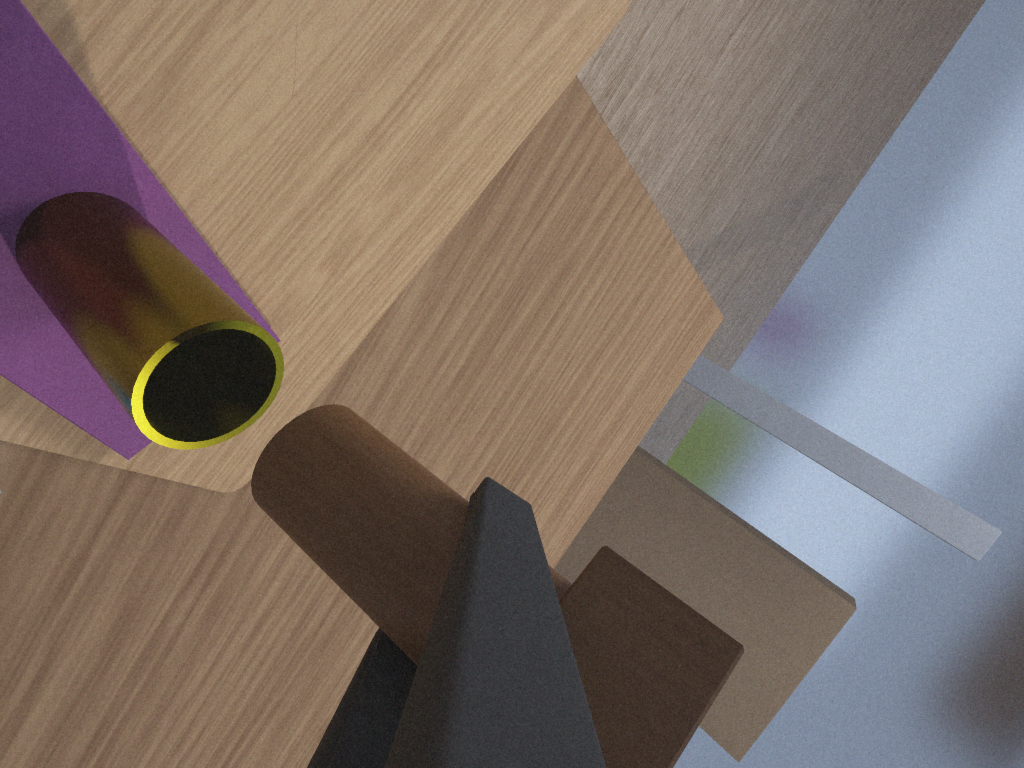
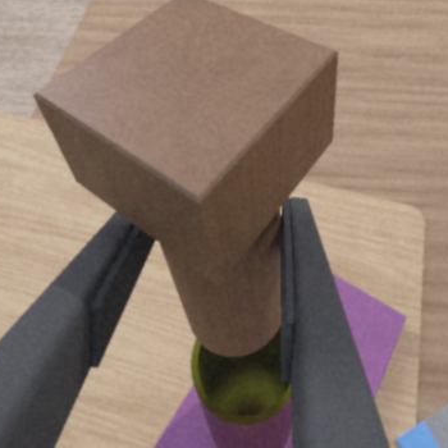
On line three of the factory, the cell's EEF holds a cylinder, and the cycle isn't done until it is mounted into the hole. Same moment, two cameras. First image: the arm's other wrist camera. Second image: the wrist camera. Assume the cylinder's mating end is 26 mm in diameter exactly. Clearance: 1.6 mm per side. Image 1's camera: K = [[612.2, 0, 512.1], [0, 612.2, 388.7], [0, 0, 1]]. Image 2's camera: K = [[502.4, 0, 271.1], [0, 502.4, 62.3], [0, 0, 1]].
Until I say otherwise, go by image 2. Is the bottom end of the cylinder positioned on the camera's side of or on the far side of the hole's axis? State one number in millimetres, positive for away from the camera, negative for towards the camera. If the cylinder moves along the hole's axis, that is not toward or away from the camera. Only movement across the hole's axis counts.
5
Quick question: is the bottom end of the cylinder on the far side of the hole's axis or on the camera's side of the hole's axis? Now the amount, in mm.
5 mm to the far side
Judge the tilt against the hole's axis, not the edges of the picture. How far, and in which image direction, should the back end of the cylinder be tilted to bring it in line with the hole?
3° to the right
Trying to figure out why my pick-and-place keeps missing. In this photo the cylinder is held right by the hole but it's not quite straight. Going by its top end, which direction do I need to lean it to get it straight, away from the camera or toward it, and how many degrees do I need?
Toward the camera, 3°
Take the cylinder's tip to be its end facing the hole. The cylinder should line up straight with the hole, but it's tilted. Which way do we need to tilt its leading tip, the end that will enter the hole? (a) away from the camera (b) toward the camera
a
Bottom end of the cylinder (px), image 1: [310, 459]
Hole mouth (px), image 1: [214, 387]
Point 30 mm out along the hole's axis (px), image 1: [286, 466]
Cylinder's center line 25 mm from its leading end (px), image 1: [391, 531]
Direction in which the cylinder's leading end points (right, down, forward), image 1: [-0.75, -0.49, 0.45]
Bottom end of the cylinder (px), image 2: [236, 302]
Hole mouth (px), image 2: [246, 358]
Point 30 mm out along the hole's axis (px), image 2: [243, 321]
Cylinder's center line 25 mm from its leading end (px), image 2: [226, 256]
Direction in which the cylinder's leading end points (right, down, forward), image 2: [0.04, 0.75, 0.66]
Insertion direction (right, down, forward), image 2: [-0.01, 0.72, 0.69]
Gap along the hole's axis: 31 mm
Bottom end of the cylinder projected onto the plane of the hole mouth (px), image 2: [240, 341]
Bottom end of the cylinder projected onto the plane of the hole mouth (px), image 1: [236, 381]
